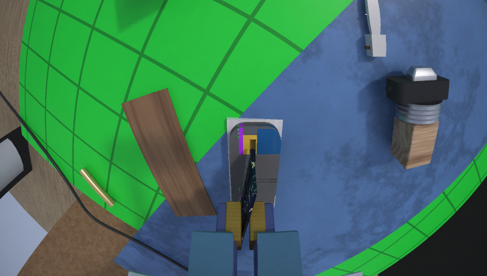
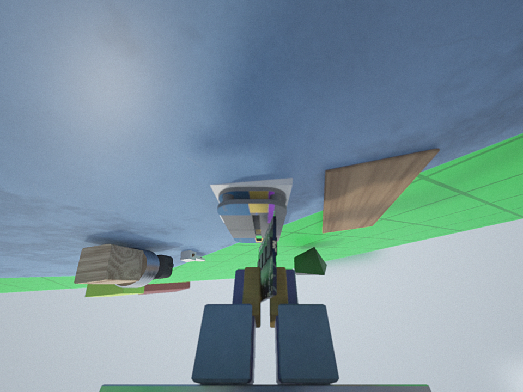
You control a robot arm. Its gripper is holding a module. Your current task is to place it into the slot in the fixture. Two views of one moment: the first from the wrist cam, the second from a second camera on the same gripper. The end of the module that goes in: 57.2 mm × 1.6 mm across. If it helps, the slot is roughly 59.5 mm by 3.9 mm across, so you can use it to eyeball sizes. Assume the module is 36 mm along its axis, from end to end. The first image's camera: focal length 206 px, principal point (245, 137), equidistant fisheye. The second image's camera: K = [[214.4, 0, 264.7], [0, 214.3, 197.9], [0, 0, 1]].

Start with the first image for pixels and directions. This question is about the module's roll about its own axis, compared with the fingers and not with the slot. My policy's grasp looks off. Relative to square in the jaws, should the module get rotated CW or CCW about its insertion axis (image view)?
CCW
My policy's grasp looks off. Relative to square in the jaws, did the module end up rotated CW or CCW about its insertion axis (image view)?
CW
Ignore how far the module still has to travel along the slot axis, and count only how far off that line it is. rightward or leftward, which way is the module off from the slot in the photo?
leftward
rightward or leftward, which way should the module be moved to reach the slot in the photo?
rightward
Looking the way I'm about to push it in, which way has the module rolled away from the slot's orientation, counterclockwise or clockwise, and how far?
Clockwise, 8.6°.
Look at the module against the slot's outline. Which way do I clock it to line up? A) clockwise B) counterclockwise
B
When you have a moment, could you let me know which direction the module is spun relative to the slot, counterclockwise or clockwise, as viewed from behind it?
Clockwise
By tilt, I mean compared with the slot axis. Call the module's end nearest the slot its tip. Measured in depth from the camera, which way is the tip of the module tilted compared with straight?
Toward the camera
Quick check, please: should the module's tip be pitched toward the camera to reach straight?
No
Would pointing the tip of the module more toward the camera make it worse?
Yes
